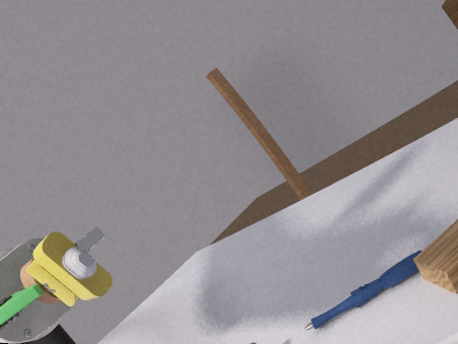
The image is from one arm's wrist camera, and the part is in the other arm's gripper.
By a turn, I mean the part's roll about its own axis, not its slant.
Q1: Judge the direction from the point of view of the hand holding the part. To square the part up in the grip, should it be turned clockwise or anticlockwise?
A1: anticlockwise
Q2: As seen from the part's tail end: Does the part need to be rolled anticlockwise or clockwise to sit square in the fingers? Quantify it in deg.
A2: anticlockwise, 12°
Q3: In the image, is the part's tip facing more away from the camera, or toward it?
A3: toward
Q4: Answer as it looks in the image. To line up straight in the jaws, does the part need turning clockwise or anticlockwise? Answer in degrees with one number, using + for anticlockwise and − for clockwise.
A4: -12
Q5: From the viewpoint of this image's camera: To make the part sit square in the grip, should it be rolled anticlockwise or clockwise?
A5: clockwise
